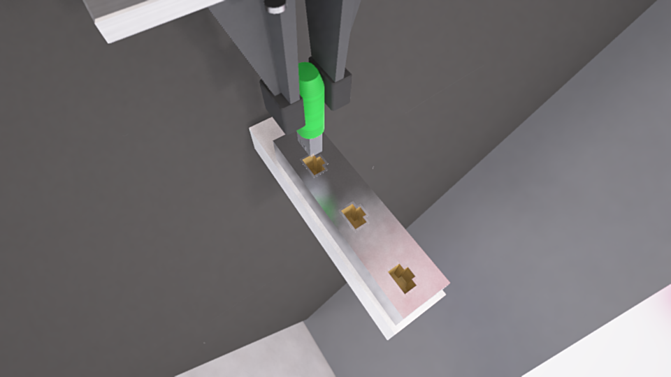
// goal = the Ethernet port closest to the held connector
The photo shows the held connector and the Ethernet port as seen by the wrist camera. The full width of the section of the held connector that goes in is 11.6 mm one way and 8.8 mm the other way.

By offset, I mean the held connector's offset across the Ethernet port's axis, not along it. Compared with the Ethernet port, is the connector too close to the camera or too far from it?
Too close
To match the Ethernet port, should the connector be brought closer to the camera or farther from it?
Farther
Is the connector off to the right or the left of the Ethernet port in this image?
The left
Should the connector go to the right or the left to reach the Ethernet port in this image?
The right
